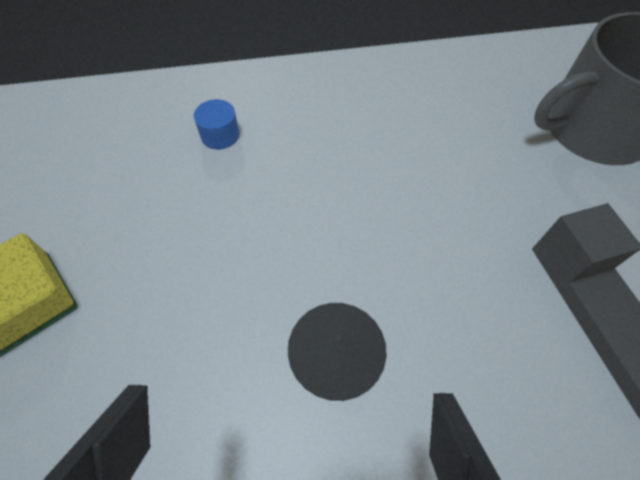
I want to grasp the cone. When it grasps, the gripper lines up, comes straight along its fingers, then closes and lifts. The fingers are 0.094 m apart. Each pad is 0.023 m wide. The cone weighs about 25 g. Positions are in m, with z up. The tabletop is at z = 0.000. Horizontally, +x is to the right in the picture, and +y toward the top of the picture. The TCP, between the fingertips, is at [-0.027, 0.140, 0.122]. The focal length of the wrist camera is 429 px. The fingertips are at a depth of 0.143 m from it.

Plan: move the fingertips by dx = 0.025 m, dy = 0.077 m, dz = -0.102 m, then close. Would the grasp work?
No

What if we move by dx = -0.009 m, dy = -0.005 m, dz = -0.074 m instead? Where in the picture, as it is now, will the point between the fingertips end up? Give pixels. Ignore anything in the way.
[279, 453]
